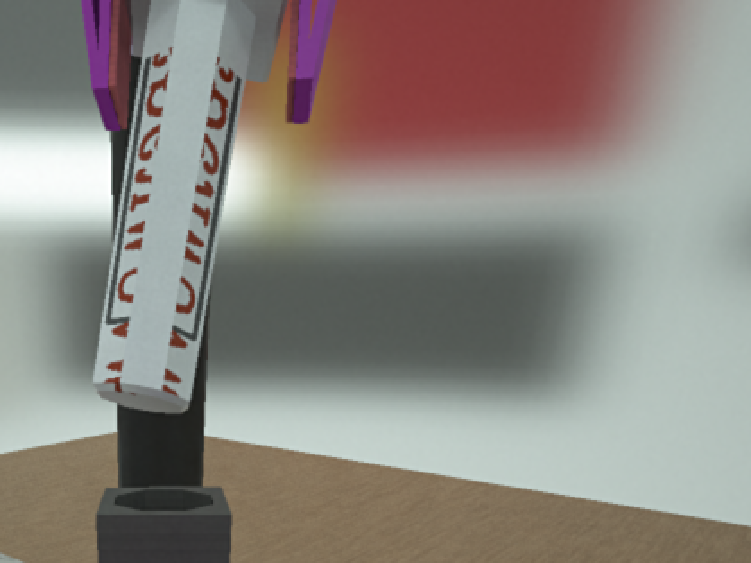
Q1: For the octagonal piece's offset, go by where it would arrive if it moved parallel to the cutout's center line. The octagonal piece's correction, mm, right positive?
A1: 4.4 mm
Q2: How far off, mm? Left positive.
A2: 4.4 mm
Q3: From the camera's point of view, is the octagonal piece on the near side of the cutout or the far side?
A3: The far side.
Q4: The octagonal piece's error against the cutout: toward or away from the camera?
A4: Away
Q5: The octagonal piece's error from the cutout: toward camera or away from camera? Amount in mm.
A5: Away from camera, 7.9 mm.
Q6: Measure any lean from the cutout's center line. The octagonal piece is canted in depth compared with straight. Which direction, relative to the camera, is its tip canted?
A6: Toward the camera
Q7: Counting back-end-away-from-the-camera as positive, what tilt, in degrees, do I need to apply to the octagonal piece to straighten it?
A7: -15 degrees
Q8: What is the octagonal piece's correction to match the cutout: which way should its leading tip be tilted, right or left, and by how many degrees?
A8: Right, 10 degrees
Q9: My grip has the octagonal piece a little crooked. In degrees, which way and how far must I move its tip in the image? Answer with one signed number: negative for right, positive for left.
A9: -10°
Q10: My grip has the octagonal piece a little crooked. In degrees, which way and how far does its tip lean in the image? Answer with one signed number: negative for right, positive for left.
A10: 10°
